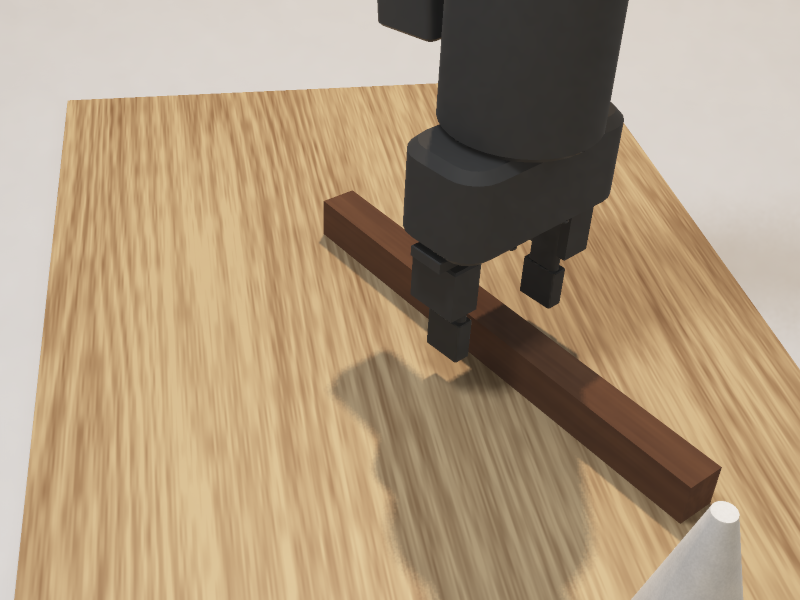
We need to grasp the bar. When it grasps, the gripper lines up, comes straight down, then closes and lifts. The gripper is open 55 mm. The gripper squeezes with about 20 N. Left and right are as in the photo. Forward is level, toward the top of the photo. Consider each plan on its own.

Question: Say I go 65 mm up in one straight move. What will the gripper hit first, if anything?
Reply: Nothing

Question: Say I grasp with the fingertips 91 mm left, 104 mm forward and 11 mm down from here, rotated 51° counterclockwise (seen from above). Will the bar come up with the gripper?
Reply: No

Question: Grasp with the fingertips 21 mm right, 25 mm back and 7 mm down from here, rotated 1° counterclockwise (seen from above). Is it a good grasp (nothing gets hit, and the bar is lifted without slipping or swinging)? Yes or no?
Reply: Yes

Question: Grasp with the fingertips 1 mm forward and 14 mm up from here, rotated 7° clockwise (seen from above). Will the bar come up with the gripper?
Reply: No.

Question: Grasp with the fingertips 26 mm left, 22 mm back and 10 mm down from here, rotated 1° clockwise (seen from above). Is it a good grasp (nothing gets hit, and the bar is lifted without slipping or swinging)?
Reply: No

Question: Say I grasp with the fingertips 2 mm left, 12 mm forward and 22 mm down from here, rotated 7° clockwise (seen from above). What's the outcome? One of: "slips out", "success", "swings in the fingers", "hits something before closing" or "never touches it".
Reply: hits something before closing

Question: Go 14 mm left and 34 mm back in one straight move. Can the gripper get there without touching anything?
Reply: No.

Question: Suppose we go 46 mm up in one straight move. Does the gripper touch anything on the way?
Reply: No

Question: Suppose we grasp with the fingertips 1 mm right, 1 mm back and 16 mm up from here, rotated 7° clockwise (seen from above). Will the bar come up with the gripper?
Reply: No

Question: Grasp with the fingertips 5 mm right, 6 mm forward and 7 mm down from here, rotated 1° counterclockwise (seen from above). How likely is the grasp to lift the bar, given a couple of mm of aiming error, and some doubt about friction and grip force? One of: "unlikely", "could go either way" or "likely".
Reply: likely
